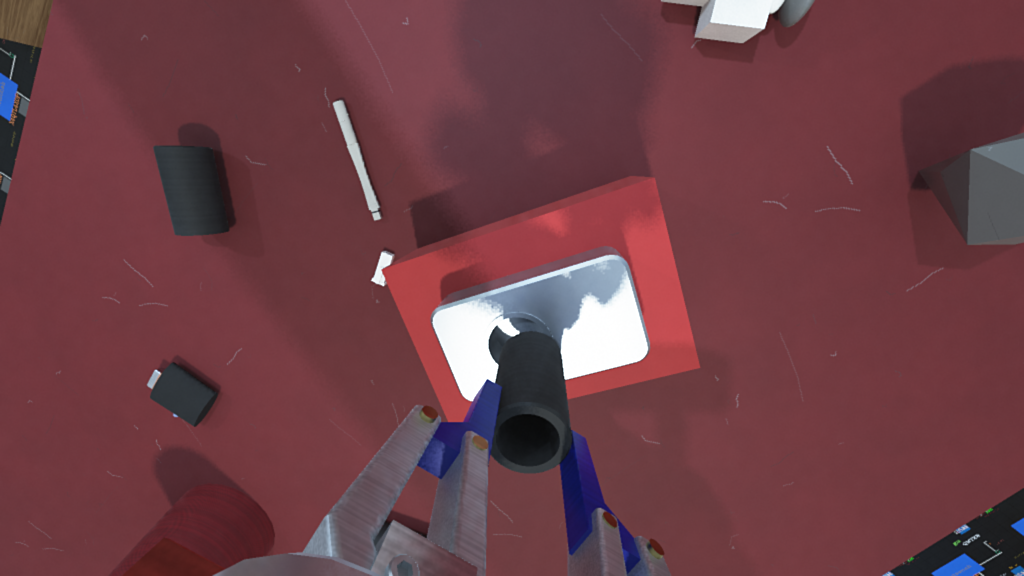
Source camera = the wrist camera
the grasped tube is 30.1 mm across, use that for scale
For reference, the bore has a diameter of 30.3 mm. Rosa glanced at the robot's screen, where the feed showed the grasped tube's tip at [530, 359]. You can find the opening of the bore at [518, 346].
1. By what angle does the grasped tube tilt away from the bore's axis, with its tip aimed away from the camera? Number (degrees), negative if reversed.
-1
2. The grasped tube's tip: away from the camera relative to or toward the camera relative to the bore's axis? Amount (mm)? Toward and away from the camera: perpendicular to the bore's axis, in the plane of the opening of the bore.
Away, 2.7 mm
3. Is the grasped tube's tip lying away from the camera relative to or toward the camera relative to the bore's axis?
Away
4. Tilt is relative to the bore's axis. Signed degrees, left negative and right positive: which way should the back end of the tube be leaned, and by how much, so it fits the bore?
-2°
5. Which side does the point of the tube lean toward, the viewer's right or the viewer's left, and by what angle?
The viewer's left, 2°
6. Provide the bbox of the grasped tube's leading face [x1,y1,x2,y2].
[499, 331, 562, 386]
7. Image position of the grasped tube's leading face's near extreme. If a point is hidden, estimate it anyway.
[535, 331]
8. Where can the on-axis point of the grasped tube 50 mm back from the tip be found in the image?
[528, 429]
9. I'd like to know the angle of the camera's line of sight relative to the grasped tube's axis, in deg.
29°
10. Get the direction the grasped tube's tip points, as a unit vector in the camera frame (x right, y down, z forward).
[0.07, -0.32, 0.94]
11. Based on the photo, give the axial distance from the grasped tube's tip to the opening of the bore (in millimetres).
6.8 mm
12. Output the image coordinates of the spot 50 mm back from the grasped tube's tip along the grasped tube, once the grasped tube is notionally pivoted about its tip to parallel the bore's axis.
[523, 425]
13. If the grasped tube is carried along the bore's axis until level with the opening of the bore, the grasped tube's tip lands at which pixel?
[531, 353]
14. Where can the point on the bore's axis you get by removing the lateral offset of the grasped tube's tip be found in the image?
[516, 352]
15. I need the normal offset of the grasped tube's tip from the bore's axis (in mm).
7.7 mm
